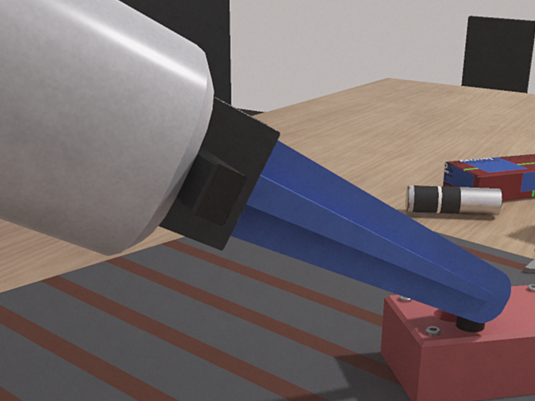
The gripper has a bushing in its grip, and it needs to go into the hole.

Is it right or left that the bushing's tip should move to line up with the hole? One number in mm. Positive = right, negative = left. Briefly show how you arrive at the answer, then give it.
Lower end at x=470, y=325, hole at x=451, y=313
Gap along the axis ≈ 0.1 mm
Pushed straight in, it lands at x=470, y=326
Its miss has a component of 20.2 px right
Scale that way ≈ 3.26 px/mm
Offset = 20.2 / 3.26 = 6.2 mm
Answer: -6.2

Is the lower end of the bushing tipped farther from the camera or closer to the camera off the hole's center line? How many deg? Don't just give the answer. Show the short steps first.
Lower end at x=470, y=325
10 mm back along its center line: x=473, y=295
If it were straight, that would be at x=473, y=295
The difference has a component of 0.0 px farther from the camera
At about 1.32 px/mm, that's 0.0 / 1.32 = 0.0 mm
Its rear end leans asin(0.0 / 10) = 0° that way
Answer: 0 degrees

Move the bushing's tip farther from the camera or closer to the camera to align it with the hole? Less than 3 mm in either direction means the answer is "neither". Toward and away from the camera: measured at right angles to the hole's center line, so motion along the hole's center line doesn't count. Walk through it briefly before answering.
Lower end at x=470, y=325, hole at x=451, y=313
Gap along the axis ≈ 0.1 mm
Pushed straight in, it lands at x=470, y=326
Its miss has a component of 10.5 px closer to the camera
Scale that way ≈ 1.37 px/mm
Offset = 10.5 / 1.37 = 7.7 mm
Answer: farther
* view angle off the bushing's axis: 65 degrees
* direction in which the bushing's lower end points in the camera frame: [-0.05, 0.92, 0.39]
